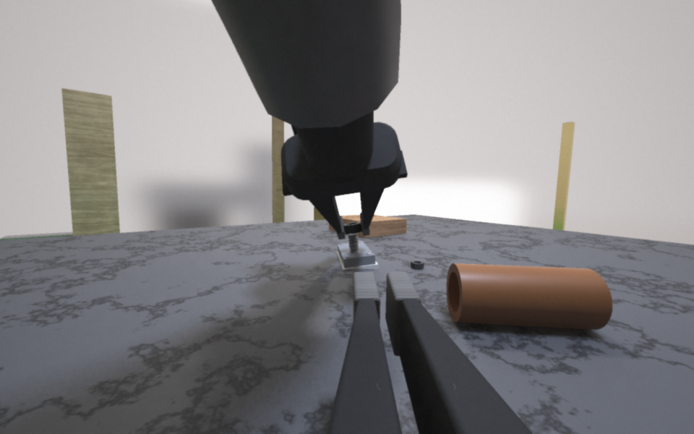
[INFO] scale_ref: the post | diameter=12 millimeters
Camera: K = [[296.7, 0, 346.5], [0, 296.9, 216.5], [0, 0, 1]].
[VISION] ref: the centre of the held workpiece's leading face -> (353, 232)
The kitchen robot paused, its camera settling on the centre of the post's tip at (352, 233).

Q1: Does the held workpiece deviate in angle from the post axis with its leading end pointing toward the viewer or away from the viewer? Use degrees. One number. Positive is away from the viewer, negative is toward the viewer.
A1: 0
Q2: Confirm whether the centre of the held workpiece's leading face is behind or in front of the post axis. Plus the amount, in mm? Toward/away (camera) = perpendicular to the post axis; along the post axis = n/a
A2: Unclear from this view: probably between 23.0 mm in front and 4.0 mm behind. A closer look or another angle would help.
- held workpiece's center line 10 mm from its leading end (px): (352, 223)
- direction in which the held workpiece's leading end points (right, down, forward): [0.15, 0.98, 0.12]
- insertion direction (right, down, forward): [0.11, 0.99, 0.12]
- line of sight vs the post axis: 80°
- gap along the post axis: 1.7 mm
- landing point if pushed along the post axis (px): (353, 233)
